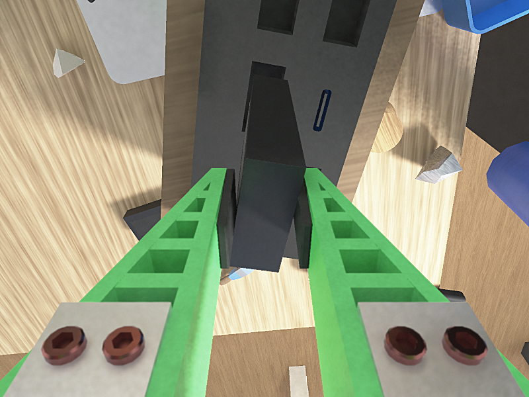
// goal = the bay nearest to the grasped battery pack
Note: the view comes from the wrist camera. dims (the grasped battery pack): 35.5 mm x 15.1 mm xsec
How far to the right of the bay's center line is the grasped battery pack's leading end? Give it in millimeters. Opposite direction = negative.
+0.7

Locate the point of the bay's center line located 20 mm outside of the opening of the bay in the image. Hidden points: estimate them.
(262, 113)

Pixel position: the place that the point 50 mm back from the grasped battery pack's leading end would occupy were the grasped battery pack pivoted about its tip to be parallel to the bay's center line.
(263, 164)

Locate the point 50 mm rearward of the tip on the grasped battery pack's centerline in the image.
(263, 164)

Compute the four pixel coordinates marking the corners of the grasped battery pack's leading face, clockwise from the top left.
(254, 74), (287, 80), (273, 152), (242, 147)

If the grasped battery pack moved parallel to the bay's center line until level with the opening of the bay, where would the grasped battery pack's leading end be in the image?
(264, 99)

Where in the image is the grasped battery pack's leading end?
(264, 115)

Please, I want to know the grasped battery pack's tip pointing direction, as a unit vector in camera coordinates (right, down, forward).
[0.00, -0.53, 0.85]

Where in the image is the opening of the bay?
(262, 100)

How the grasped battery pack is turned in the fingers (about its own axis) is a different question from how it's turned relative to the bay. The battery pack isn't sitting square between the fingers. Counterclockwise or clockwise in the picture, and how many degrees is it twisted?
Clockwise, 9.9°

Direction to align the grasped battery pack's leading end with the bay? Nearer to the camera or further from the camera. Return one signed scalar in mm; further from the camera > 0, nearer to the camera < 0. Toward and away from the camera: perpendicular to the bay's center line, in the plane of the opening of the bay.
+0.6

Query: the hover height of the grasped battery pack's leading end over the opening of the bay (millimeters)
24.6 mm
